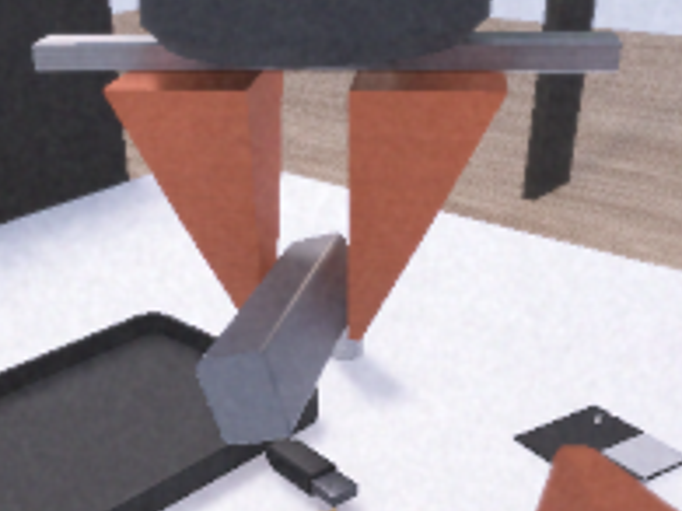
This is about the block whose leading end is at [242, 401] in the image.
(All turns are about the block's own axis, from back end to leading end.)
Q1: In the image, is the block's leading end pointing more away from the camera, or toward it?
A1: toward
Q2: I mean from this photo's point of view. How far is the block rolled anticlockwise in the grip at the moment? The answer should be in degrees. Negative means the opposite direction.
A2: 18
